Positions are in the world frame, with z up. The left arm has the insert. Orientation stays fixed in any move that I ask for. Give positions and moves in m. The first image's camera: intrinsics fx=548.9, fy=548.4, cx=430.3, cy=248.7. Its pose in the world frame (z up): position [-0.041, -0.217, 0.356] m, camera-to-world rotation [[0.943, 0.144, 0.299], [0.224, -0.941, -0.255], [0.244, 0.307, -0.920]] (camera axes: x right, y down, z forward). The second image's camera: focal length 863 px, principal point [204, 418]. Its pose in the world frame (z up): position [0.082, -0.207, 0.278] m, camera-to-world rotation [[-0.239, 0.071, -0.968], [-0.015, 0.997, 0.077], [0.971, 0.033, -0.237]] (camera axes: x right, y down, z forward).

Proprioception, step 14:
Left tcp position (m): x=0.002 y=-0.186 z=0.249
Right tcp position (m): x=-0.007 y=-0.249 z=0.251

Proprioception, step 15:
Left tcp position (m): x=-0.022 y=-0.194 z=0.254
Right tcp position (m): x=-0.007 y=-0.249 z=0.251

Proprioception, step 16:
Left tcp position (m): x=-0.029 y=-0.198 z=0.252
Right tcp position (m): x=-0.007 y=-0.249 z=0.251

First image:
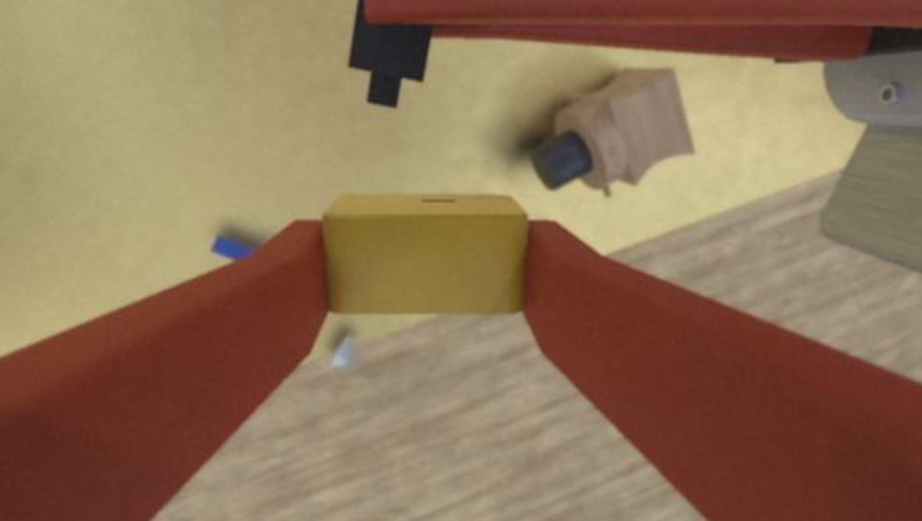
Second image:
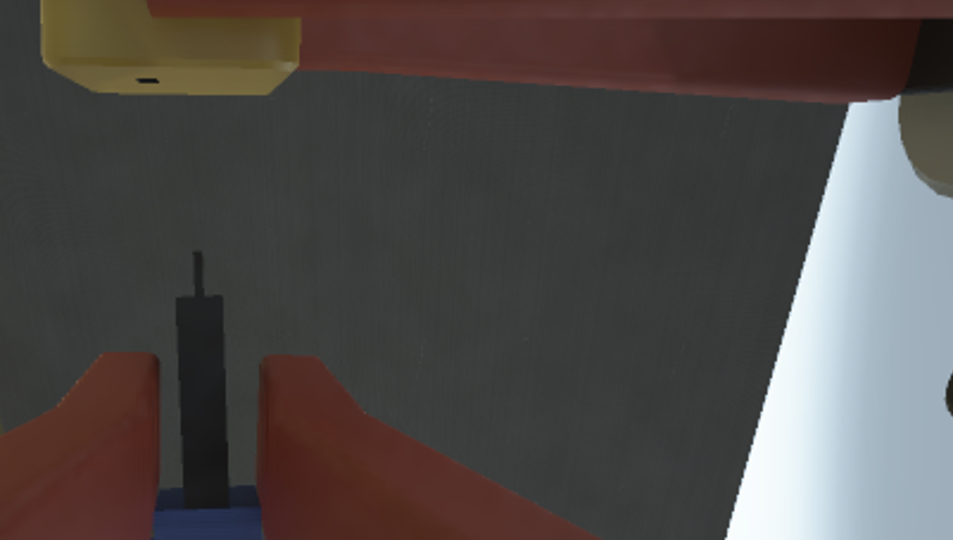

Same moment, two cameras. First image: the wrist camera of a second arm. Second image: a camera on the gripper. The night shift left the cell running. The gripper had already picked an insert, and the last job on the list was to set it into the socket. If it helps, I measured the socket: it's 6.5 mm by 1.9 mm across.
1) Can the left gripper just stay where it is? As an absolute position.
x=-0.029 y=-0.198 z=0.252
